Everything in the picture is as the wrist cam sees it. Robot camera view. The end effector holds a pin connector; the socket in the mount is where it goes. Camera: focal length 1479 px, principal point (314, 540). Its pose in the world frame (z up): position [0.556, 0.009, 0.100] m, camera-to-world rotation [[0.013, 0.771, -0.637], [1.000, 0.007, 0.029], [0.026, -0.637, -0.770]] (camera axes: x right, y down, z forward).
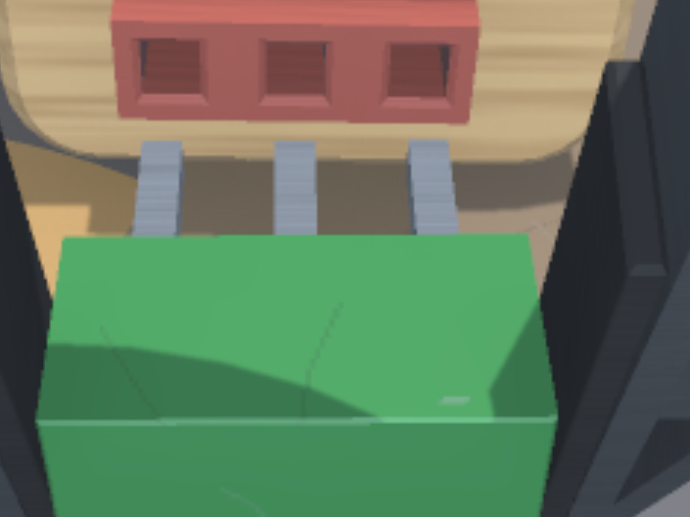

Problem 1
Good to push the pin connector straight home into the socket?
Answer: Yes. It's lined up and straight, so guide it straight in.

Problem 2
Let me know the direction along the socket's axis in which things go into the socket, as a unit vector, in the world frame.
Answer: [-1.00, 0.00, 0.00]

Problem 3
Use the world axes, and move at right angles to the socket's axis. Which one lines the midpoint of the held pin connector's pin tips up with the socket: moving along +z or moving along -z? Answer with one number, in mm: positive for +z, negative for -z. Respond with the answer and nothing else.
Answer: 0.4

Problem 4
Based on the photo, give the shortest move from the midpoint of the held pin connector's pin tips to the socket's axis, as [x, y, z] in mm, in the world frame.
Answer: [0.0, 0.0, 0.4]

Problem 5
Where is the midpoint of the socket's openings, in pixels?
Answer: (295, 74)

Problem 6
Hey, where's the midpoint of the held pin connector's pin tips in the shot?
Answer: (295, 157)

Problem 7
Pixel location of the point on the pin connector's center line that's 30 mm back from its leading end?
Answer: (297, 389)

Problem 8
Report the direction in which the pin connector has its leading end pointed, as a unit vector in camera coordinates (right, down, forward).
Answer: [-0.01, -0.77, 0.64]

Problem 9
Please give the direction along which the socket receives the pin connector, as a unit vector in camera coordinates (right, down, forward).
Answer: [-0.01, -0.77, 0.64]

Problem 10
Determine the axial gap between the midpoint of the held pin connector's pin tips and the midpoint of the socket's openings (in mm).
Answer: 12.7 mm

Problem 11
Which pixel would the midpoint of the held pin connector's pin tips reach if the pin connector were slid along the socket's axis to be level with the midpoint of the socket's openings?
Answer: (294, 77)

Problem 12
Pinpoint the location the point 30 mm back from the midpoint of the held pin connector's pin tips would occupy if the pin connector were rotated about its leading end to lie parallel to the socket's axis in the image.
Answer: (297, 389)
